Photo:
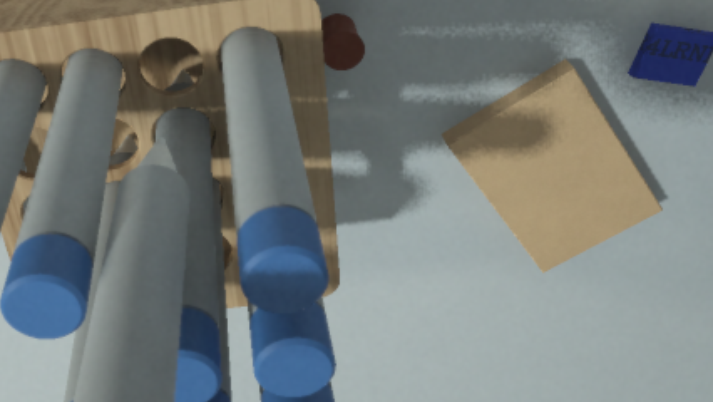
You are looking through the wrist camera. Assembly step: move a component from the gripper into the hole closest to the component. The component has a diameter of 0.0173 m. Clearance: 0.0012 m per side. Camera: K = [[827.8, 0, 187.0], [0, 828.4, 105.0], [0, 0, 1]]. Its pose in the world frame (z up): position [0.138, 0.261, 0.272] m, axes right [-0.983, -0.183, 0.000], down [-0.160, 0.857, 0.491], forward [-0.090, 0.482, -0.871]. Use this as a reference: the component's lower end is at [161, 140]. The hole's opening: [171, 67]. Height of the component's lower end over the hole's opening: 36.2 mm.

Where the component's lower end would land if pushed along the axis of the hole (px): [164, 77]
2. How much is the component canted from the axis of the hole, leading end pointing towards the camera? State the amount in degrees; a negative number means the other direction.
0
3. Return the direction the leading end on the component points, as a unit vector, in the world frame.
[-0.05, 0.00, -1.00]
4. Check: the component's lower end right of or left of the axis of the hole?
Left
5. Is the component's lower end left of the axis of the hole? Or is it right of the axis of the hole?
Left
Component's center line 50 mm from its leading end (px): [144, 261]
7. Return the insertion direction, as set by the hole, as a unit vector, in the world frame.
[0.00, 0.00, -1.00]
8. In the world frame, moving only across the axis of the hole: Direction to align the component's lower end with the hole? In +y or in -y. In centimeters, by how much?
-y, 0.35 cm
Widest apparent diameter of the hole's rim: 65 px
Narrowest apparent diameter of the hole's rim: 58 px
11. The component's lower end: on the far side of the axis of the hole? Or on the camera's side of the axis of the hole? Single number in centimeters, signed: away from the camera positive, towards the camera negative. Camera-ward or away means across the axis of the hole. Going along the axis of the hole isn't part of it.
0.33
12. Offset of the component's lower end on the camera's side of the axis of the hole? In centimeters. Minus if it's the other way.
-0.33
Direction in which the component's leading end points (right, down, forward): [0.05, -0.48, 0.87]
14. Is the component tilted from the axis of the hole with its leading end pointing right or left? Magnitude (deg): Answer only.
Right, 3°
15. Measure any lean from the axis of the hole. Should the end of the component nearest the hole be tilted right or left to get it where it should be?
left
